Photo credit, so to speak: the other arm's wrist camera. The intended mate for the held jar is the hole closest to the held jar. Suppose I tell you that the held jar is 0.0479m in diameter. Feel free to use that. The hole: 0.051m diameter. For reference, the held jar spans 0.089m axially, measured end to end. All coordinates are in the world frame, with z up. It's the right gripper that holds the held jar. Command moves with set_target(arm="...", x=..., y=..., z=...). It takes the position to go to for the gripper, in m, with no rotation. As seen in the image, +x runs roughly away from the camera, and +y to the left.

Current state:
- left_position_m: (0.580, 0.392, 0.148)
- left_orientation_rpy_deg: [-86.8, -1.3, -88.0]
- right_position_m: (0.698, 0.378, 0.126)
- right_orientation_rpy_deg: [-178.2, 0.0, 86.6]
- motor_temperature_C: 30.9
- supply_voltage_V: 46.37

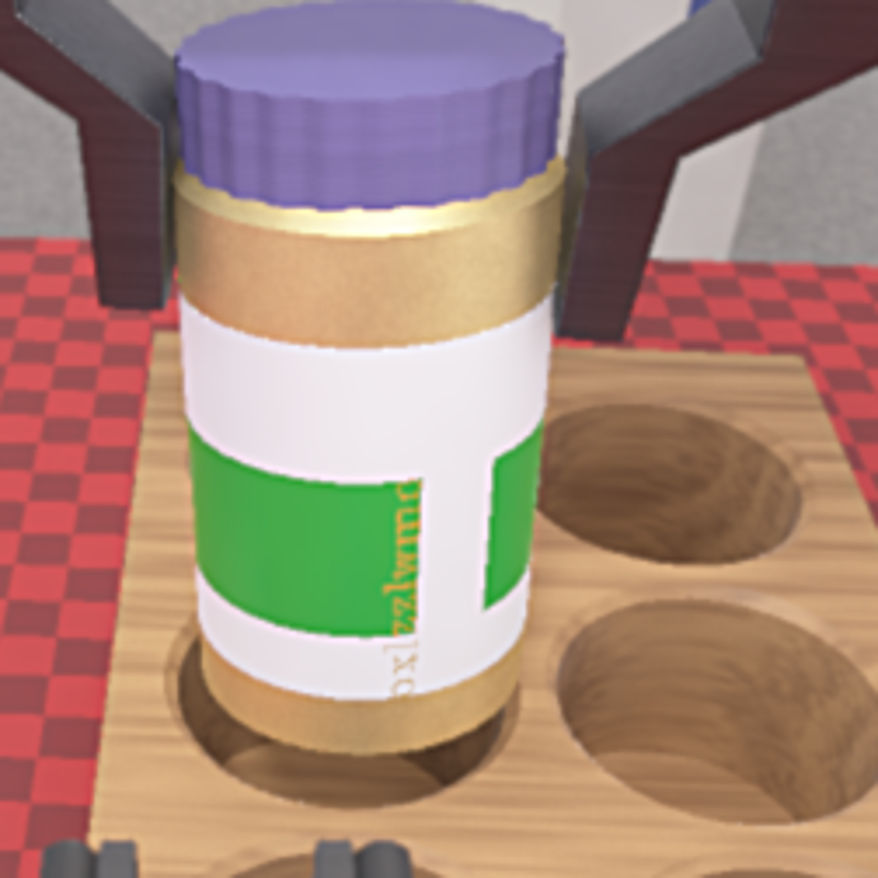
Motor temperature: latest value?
30.9 C
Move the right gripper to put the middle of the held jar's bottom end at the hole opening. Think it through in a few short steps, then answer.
Now at (0.698, 0.378, 0.126)
Move by (0.001, 0.002, -0.004)
x: 0.698 + 0.001 = 0.699
y: 0.378 + 0.002 = 0.380
z: 0.126 - 0.004 = 0.122
Final answer: set_target(arm="right", x=0.699, y=0.380, z=0.122)
